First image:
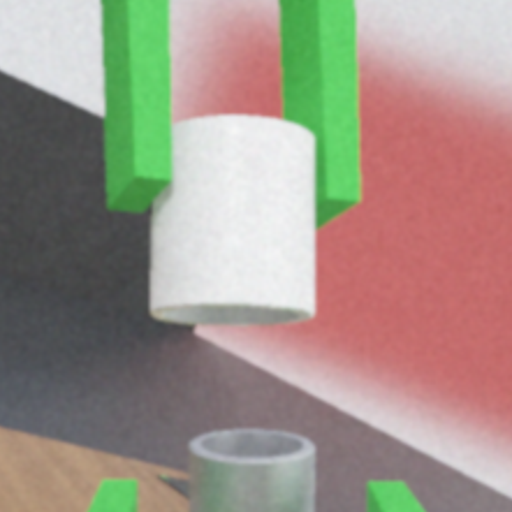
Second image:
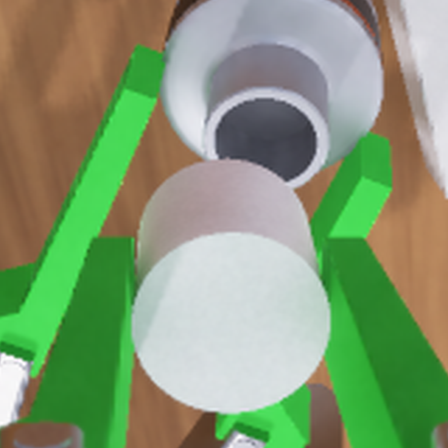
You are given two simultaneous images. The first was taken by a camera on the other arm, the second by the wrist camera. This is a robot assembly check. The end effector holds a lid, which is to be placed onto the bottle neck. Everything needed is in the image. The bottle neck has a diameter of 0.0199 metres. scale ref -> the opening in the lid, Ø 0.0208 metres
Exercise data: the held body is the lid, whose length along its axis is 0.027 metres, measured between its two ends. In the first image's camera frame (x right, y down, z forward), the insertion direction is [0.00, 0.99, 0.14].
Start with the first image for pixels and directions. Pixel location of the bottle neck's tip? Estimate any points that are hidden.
(252, 444)

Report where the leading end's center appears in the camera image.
(231, 316)

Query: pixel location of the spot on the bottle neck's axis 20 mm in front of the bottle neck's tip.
(253, 318)

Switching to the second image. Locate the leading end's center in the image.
(223, 238)

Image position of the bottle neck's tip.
(265, 142)

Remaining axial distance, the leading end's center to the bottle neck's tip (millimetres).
20.9 mm

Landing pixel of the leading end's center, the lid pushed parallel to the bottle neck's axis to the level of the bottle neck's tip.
(233, 159)

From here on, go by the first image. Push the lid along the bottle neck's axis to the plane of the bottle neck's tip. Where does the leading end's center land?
(230, 452)

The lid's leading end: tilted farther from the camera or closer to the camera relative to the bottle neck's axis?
Closer

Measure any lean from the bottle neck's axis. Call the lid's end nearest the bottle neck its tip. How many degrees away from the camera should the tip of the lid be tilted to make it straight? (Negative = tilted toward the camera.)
15°

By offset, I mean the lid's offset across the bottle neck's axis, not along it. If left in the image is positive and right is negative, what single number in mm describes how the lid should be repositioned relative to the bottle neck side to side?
-3.3 mm

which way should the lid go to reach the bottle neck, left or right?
right

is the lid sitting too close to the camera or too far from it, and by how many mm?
too close to the camera, 5.0 mm

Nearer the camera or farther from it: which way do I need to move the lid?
Farther from it.

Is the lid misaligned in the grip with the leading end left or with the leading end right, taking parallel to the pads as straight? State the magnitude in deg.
0°

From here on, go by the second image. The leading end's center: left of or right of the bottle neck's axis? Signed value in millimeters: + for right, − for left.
-4.7

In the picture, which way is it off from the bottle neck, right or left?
left
